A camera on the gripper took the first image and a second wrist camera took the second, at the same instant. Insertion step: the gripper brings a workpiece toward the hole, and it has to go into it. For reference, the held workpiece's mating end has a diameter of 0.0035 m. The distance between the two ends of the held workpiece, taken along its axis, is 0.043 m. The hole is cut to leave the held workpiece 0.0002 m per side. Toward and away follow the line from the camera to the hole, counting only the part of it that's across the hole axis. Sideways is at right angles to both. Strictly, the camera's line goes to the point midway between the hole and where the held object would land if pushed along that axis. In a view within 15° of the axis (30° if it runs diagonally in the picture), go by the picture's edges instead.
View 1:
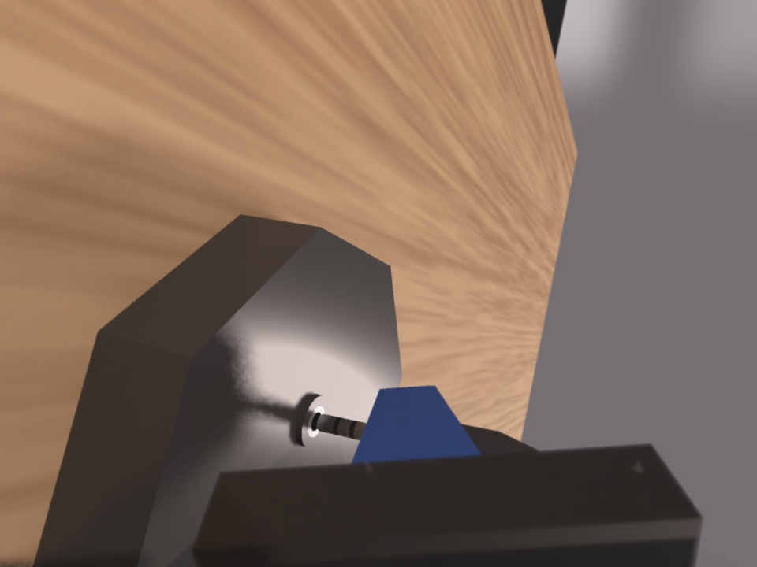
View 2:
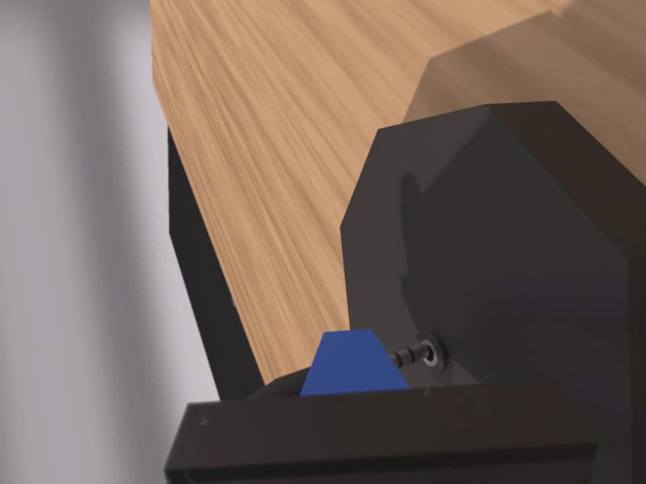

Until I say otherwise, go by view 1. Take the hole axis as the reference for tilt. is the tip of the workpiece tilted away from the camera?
yes

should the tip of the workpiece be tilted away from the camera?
no

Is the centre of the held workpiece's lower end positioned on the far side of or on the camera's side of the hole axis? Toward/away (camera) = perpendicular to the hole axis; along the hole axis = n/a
far side

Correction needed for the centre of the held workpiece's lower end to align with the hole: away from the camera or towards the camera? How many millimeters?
0.9 mm towards
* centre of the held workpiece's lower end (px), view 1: (319,422)
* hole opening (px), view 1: (316,421)
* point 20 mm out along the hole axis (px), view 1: (408,450)
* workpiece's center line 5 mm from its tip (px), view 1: (341,426)
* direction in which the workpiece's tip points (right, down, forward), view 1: [-0.91, -0.09, 0.41]
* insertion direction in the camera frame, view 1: [-0.90, -0.18, 0.39]
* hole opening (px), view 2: (428,353)
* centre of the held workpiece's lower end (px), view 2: (426,349)
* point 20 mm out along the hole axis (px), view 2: (354,375)
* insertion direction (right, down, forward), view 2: [0.90, -0.15, 0.42]
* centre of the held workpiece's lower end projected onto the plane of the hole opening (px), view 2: (426,349)
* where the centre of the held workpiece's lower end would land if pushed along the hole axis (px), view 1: (318,421)
